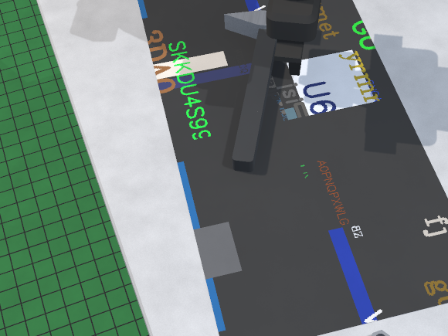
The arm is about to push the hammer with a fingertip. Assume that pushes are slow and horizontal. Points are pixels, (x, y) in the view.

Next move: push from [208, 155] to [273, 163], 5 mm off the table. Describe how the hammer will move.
It slides, and turns counterclockwise by about 15° (seen from above).
